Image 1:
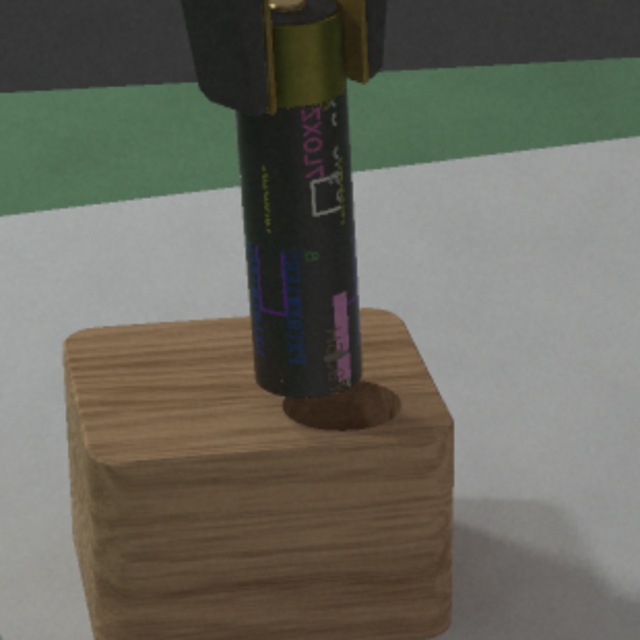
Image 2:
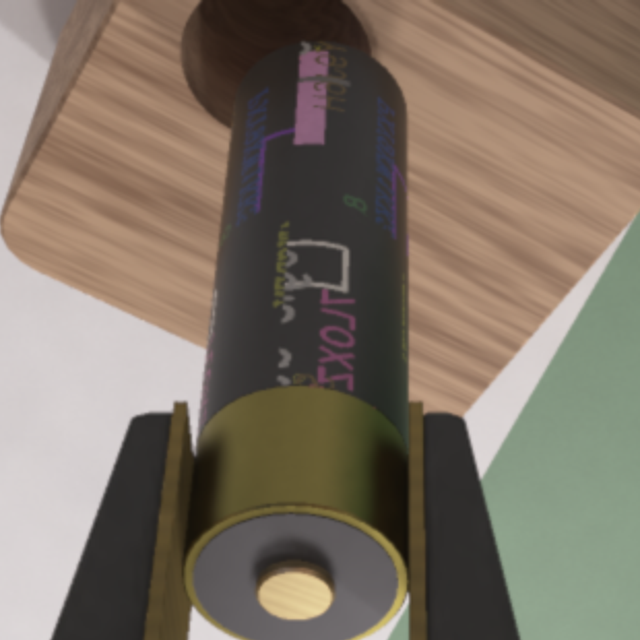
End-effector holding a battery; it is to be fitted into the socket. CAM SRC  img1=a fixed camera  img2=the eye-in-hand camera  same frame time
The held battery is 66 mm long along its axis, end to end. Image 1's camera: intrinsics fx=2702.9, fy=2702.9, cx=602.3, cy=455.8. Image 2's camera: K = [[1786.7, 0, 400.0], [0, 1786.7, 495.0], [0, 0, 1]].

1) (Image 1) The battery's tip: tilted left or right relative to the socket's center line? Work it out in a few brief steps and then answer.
Tip at (309, 376)
50 mm back along its center line: (291, 97)
If it were straight, that would be at (306, 96)
The difference has a component of 15.2 px left
At about 6.22 px/mm, that's 15.2 / 6.22 = 2.4 mm
Its tail end leans asin(2.4 / 50) = 3° that way, so its tip points right
Answer: Right
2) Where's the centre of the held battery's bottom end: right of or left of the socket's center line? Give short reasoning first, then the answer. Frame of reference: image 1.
Tip at (309, 376), socket at (342, 404)
Gap along the axis ≈ 6.0 mm
Pushed straight in, it lands at (309, 408)
Its miss has a component of 32.7 px left
Scale that way ≈ 5.86 px/mm
Offset = 32.7 / 5.86 = 5.6 mm
Answer: Left
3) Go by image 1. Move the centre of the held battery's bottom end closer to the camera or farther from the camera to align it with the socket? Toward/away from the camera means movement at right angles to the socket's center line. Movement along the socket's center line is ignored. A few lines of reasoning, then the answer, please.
Image 1: tip at (309, 376), socket at (342, 404)
Image 2: tip at (320, 114), socket at (276, 61)
Let g be the gap along the axis, d the offset away from image 1's camera, and s the offset to the right in image 1
s ≈ -5.6 mm
In image 1 it looks 4.8 mm out along the axis: 0.9 g + 0.43 d = 4.8
In image 2 it looks 5.5 mm across the axis (right is positive): -0.5 d - 0.87 s = 5.5
Solving: g = 5.9 mm, d = -1.3 mm
Answer: Farther
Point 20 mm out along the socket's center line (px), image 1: (341, 297)
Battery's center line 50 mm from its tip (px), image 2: (302, 451)
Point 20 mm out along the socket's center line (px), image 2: (258, 169)
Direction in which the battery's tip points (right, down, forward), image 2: [0.00, -0.73, 0.69]
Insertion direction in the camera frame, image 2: [0.04, -0.70, 0.71]
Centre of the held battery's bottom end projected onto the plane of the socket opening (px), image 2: (324, 83)
